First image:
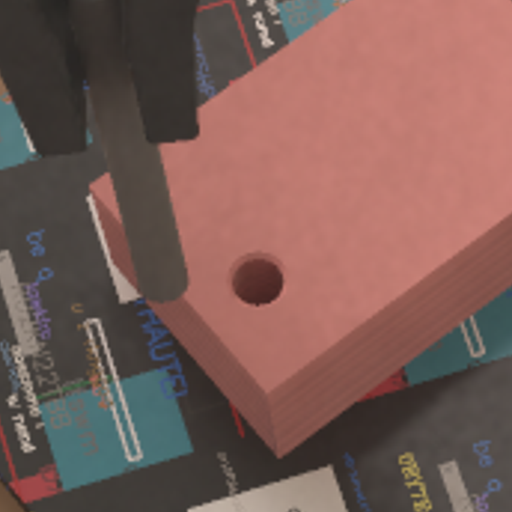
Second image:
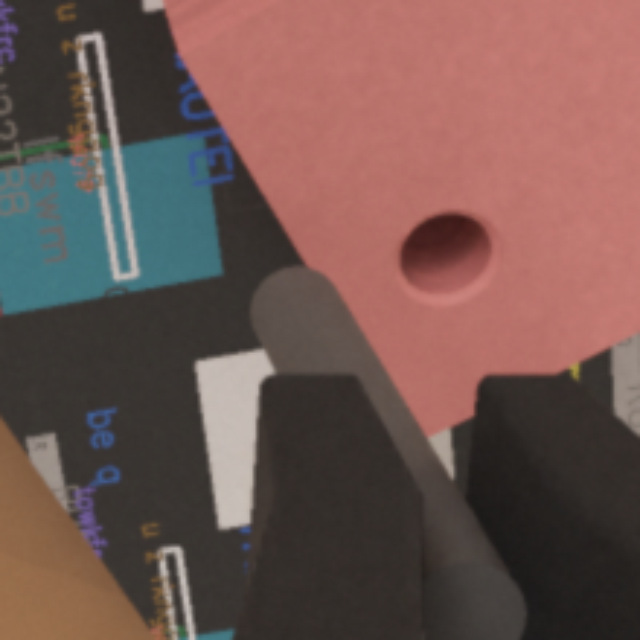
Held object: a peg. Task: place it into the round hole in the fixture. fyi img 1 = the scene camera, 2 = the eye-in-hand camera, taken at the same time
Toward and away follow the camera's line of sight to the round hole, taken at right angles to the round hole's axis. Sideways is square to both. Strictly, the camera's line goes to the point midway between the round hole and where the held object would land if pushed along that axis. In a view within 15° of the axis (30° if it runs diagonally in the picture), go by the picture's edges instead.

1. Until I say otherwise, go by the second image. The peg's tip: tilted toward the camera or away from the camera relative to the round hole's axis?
Away
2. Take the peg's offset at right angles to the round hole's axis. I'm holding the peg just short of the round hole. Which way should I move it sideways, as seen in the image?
Right.
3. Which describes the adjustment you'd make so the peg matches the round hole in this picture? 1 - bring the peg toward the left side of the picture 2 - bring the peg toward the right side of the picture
2
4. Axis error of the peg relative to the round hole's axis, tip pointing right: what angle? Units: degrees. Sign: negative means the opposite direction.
-4.0
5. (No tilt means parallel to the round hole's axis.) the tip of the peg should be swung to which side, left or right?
right
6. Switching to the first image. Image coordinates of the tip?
(163, 282)
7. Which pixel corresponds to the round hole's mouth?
(257, 280)
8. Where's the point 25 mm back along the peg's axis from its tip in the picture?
(135, 165)
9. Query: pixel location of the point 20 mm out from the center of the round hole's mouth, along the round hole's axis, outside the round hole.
(246, 215)
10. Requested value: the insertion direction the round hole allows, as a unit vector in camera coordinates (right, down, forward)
[-0.02, 0.27, 0.96]
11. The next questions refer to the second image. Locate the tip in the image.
(295, 310)
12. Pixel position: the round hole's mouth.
(447, 258)
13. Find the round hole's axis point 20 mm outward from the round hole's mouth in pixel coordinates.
(505, 387)
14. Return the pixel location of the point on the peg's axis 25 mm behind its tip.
(355, 419)
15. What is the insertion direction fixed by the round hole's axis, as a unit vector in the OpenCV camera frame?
[-0.02, -0.54, 0.84]
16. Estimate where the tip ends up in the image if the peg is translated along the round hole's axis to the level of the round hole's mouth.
(284, 276)
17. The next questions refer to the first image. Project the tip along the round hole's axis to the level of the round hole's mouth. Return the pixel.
(168, 299)
